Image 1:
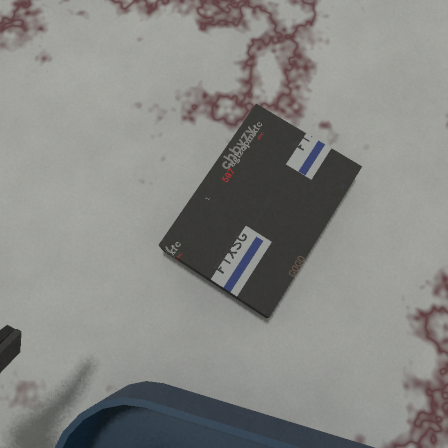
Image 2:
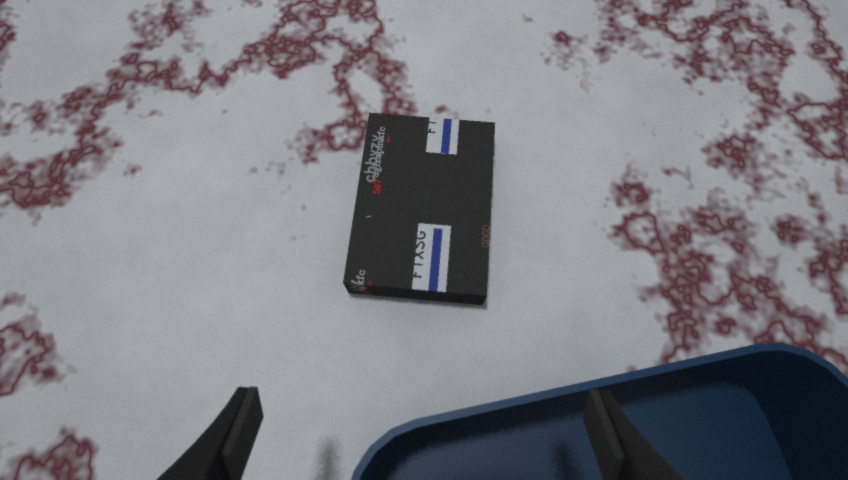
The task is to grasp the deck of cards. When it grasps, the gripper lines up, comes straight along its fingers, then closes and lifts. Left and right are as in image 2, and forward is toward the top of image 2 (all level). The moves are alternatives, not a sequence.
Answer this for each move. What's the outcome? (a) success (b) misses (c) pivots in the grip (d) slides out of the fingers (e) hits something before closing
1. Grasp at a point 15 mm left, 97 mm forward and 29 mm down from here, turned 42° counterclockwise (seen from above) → b
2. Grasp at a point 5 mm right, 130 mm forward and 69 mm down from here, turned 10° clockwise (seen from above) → a
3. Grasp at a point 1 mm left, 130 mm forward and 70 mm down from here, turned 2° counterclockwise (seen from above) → a
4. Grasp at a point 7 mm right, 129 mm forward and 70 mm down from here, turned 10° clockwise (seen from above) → a
